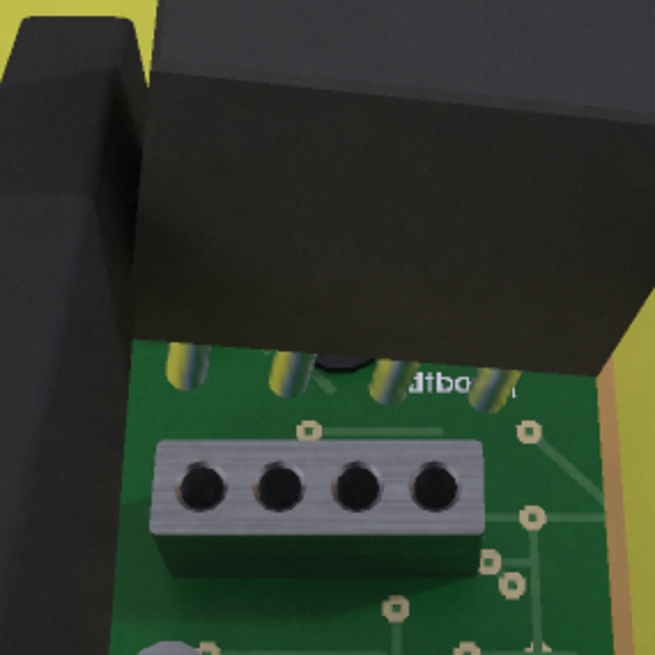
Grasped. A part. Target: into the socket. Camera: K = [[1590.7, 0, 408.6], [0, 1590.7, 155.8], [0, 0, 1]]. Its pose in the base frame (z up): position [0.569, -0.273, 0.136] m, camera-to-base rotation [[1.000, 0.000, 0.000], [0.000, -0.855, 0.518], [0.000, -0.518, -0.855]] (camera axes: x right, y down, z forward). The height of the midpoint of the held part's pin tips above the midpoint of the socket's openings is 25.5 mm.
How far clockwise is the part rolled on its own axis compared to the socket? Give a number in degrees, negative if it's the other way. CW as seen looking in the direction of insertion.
0.0
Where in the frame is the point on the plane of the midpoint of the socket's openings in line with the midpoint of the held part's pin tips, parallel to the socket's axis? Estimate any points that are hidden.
x=353, y=541
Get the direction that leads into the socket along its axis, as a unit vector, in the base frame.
[0.00, 0.00, -1.00]
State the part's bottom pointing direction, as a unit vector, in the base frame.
[-0.19, -0.05, -0.98]
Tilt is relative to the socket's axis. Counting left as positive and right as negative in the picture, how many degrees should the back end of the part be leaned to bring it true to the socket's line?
11.0°
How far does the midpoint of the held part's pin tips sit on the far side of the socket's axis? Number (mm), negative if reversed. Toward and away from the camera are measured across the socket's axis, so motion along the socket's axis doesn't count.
-4
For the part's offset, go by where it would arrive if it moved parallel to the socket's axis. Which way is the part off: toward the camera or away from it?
Toward the camera, 4 mm.
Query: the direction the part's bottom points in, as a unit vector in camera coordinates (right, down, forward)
[-0.19, 0.55, 0.81]
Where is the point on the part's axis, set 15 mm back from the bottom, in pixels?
x=391, y=230
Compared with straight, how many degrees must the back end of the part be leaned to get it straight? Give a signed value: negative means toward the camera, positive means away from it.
-1.5°
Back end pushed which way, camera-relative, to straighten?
Toward the camera.
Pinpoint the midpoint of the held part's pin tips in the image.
x=338, y=384
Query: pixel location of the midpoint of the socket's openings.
x=318, y=486
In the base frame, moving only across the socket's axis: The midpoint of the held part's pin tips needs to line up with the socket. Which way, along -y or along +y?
+y
